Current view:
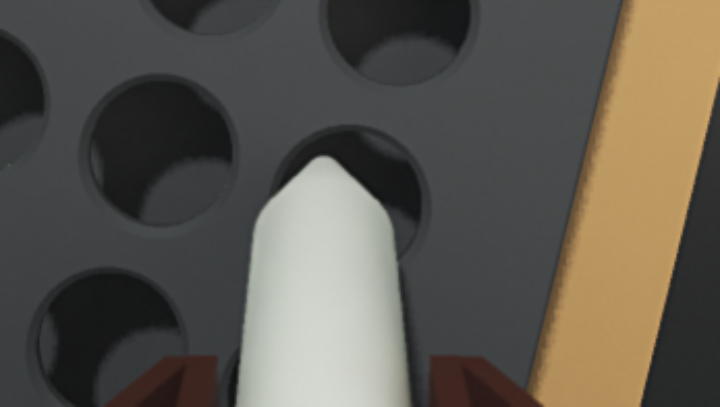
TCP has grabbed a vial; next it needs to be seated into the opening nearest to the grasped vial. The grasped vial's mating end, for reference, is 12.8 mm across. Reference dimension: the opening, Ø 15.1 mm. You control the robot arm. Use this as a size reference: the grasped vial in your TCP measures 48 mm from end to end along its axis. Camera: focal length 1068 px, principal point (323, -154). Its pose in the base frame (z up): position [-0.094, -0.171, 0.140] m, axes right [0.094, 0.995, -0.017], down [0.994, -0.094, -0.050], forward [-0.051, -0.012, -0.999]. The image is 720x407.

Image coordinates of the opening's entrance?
(349, 207)
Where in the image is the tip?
(323, 170)
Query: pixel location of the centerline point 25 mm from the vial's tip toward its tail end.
(323, 349)
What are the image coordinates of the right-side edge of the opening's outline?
(423, 207)
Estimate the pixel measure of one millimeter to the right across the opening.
9.8
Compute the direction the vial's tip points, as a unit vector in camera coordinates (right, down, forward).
[0.00, -0.27, 0.96]
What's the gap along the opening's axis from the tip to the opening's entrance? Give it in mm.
2.0 mm
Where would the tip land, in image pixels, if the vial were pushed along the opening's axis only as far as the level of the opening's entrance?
(324, 165)
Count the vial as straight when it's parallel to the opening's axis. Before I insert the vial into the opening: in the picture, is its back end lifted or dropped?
Dropped
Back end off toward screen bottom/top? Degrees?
Toward screen bottom, 18°
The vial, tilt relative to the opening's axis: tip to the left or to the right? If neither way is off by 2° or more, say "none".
none
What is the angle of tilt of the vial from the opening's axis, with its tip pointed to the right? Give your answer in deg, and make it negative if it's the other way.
-1
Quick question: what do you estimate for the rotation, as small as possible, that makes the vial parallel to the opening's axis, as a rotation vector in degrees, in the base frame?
[-1, -18, 0]
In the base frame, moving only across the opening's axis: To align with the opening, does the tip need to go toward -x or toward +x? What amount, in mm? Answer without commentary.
+x, 4.4 mm
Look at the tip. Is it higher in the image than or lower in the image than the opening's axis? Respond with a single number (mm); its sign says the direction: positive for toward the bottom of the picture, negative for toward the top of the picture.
-4.2
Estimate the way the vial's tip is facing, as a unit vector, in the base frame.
[-0.32, 0.01, -0.95]
